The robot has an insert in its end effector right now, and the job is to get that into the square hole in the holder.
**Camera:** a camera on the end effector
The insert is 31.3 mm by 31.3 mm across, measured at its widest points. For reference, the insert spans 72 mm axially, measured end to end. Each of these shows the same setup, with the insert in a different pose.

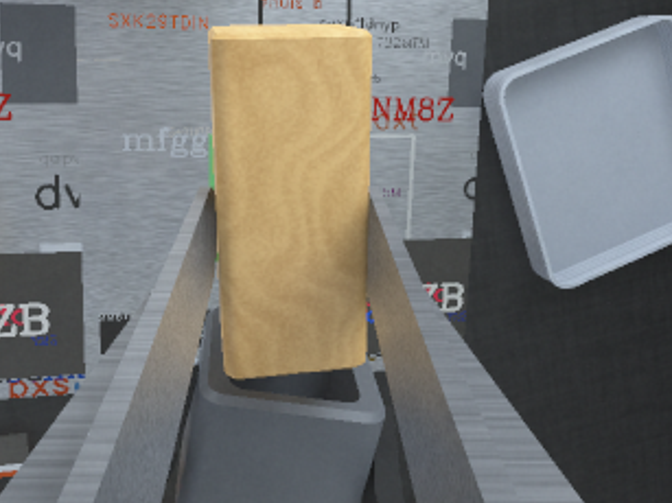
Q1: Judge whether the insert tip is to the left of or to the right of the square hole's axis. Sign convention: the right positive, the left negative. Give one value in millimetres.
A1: -2
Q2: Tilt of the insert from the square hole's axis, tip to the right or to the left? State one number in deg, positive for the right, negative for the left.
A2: 13
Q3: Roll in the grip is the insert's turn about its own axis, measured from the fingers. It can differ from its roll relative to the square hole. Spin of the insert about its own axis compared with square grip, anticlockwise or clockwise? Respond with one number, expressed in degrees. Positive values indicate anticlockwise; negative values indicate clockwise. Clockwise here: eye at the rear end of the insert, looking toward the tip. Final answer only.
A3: 8
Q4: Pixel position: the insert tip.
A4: (287,336)

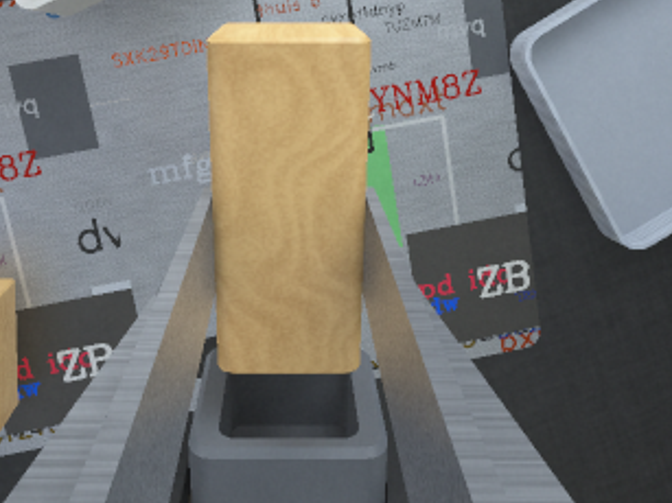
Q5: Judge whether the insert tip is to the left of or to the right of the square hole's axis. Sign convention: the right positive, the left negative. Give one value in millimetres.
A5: 0
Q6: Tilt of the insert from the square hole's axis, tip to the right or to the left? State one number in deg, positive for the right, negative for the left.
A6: 0
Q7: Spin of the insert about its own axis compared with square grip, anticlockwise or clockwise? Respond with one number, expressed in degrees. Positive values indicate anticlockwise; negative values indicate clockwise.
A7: 0
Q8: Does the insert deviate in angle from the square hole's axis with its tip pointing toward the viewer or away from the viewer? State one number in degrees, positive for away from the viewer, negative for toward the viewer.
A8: 0
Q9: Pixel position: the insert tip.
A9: (288,334)

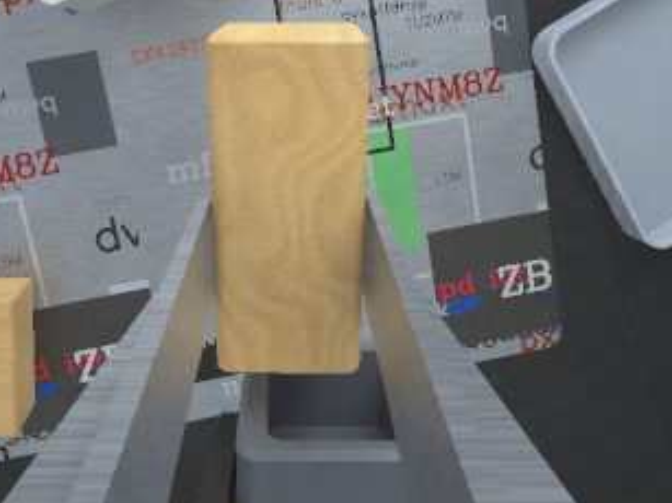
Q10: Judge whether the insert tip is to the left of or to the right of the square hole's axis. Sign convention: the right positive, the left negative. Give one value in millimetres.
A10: -11
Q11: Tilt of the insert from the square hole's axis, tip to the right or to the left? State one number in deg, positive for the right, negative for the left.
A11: 0
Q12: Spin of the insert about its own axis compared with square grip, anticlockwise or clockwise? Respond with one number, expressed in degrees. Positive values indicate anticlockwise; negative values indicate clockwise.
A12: -1
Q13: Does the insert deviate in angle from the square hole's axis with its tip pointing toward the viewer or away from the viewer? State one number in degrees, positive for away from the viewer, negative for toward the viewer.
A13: 0
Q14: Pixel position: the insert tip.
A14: (289,334)
